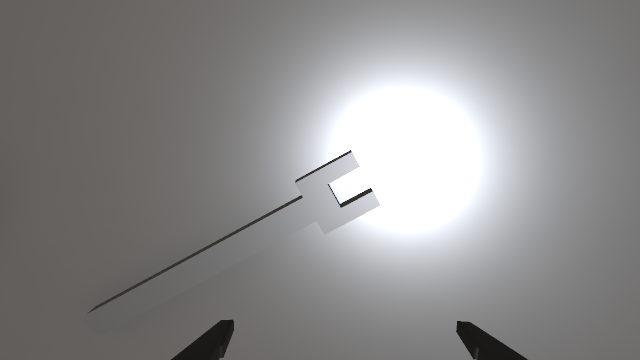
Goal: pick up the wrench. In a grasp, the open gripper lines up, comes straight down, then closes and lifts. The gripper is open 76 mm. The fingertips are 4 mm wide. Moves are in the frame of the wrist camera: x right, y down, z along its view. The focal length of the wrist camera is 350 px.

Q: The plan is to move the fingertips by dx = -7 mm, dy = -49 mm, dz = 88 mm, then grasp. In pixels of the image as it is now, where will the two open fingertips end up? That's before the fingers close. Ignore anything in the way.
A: [258, 181] and [386, 182]

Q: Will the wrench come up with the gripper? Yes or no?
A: No

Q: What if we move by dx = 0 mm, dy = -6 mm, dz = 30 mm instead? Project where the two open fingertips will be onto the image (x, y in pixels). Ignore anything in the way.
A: [251, 280] and [429, 281]

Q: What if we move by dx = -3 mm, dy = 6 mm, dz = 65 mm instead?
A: [257, 283] and [401, 285]
